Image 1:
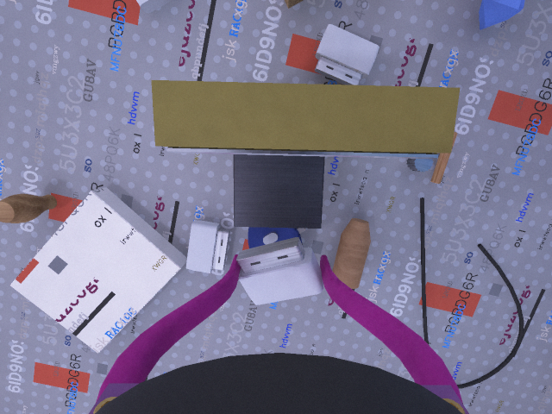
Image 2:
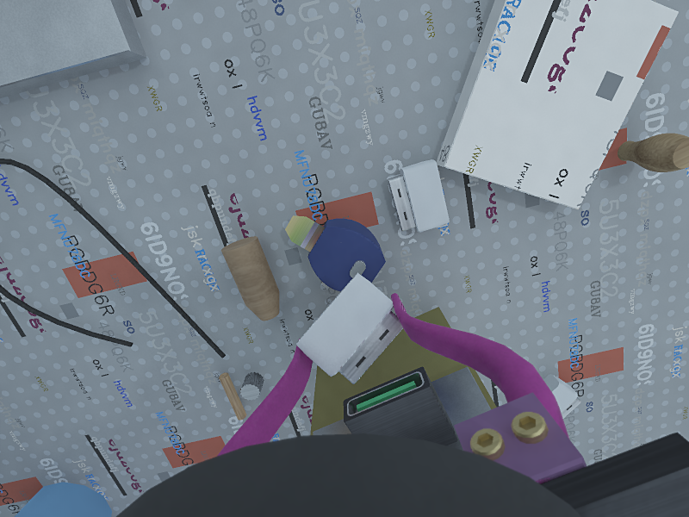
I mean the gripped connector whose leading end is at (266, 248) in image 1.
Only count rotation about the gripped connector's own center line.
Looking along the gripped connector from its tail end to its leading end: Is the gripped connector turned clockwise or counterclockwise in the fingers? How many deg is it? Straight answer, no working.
9° counterclockwise
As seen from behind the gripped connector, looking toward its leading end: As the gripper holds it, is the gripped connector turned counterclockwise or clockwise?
counterclockwise
